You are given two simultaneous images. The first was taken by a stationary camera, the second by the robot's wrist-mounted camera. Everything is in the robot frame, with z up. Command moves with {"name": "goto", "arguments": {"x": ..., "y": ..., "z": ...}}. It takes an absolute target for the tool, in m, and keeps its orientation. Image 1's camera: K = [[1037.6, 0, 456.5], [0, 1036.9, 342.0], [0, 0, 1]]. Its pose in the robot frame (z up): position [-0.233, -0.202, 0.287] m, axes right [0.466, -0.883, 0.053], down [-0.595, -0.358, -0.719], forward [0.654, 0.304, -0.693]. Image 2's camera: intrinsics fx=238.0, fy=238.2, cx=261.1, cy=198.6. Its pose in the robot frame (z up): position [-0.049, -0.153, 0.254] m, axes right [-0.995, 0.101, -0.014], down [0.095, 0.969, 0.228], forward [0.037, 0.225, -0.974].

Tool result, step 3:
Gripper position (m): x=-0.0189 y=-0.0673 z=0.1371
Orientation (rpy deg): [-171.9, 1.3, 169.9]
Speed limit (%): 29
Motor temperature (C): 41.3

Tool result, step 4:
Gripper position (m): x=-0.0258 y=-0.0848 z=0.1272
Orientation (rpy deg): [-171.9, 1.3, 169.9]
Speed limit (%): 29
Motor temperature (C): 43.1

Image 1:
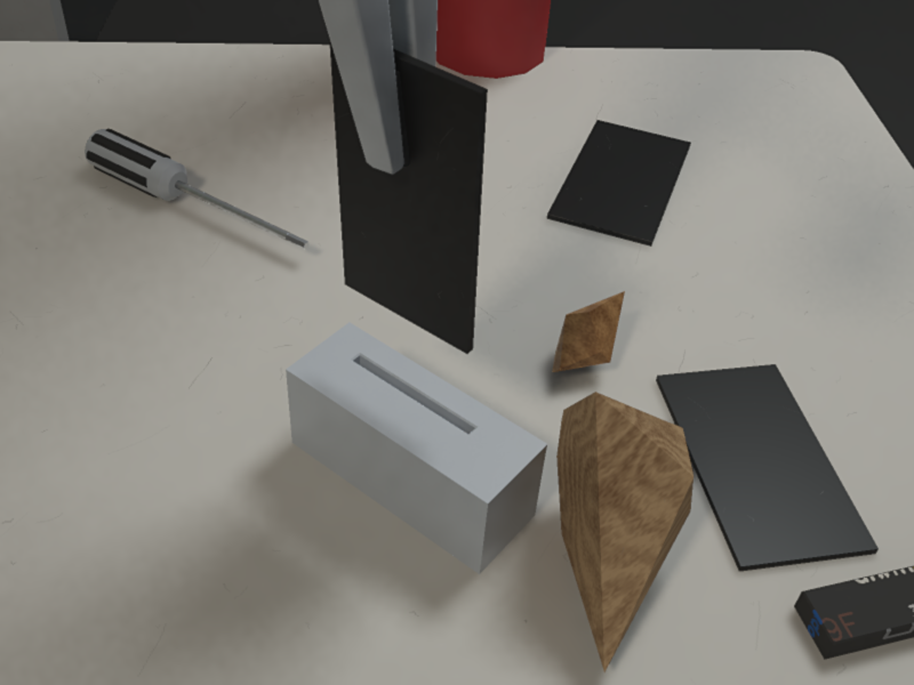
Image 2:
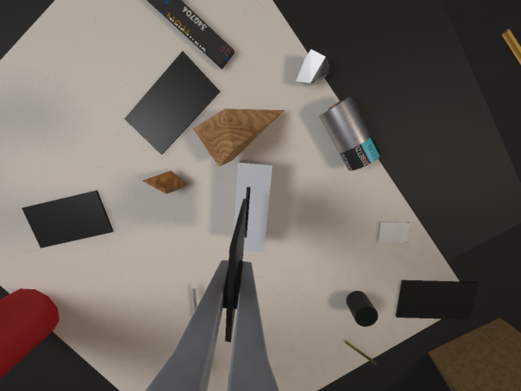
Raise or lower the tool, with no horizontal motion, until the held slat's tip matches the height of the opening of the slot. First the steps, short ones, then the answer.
Now at x=-0.0258 y=-0.0848 z=0.1272
Move by x=0.0000 y=0.0000 z=-0.0317
x: -0.0258 + 0.0000 = -0.0258
y: -0.0848 + 0.0000 = -0.0848
z: 0.1272 - 0.0317 = 0.0955
Answer: {"name": "goto", "arguments": {"x": -0.0258, "y": -0.0848, "z": 0.0955}}

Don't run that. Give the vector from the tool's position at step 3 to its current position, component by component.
x=-0.0069 y=-0.0175 z=-0.0099
